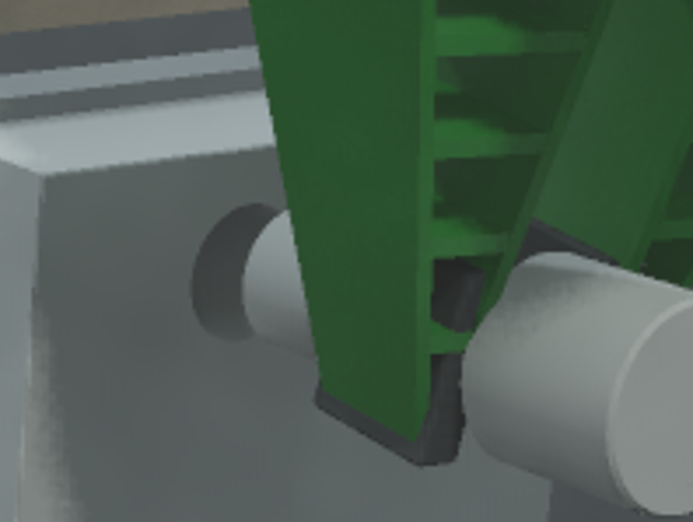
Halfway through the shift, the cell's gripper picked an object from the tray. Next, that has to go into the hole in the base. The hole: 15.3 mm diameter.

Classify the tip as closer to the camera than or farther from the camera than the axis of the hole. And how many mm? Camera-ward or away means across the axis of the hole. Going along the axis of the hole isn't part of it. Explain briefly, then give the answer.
Tip at [297, 276], hole at [244, 272]
Gap along the axis ≈ 11.5 mm
Pushed straight in, it lands at [223, 247]
Its miss has a component of 29.2 px closer to the camera
Scale that way ≈ 6.64 px/mm
Offset = 29.2 / 6.64 = 4.4 mm
Final answer: 4.4 mm closer
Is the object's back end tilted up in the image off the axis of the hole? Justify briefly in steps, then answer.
Tip at [297, 276]
50 mm back along its center line: [657, 398]
If it were straight, that would be at [658, 415]
The difference has a component of 14.8 px up in the image
At about 10.56 px/mm, that's 14.8 / 10.56 = 1.4 mm
Its back end leans asin(1.4 / 50) = 2° that way, so its tip points down in the image
Final answer: Yes
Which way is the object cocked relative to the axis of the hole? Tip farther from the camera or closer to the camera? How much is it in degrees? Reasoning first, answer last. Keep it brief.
If it were straight, the object would be seen about 46° from end-on
It's seen about 45° from end-on
Its back end leans 46 - 45 = 1° closer to the camera, so its tip points farther from the camera
Final answer: 1° farther
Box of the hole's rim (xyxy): [191, 203, 297, 342]
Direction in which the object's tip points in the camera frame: [-0.57, -0.16, 0.81]
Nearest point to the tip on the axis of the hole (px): [318, 301]
